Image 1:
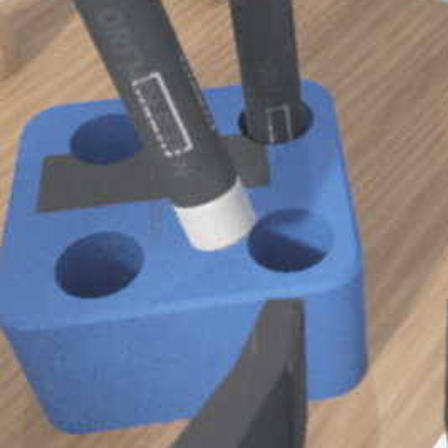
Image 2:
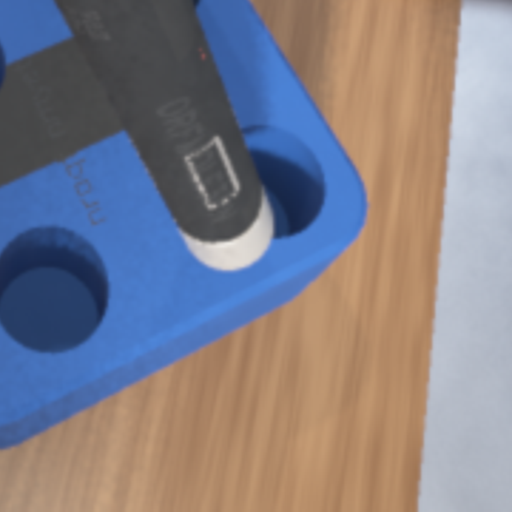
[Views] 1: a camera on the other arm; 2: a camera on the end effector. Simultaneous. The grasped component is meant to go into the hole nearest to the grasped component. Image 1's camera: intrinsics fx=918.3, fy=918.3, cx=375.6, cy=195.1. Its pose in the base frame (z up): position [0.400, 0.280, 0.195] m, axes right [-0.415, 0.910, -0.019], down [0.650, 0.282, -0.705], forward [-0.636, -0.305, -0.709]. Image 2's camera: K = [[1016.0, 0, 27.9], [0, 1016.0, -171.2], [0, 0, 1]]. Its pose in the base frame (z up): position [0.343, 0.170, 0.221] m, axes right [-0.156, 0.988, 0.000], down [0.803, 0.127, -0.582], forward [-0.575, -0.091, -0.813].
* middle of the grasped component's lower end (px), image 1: [224, 232]
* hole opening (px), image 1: [290, 239]
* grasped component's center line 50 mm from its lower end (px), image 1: [123, 13]
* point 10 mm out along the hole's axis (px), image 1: [286, 208]
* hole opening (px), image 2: [268, 179]
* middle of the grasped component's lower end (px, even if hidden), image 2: [228, 225]
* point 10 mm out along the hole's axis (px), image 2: [280, 161]
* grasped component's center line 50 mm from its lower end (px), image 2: [155, 67]
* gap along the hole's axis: 10.7 mm
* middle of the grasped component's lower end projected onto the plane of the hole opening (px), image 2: [218, 242]
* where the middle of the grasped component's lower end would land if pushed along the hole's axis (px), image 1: [231, 265]
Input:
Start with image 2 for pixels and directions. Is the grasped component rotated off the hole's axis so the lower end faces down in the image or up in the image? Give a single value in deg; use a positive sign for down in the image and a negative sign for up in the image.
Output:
+8
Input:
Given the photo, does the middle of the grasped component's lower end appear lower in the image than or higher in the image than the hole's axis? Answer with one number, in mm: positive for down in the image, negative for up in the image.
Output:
+10.4
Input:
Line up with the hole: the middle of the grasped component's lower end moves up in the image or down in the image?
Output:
up
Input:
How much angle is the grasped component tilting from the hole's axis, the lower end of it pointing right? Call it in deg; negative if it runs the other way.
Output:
+18
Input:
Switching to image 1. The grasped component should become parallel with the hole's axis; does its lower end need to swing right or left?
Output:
left
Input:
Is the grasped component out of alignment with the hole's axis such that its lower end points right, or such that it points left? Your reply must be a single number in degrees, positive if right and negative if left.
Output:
+12
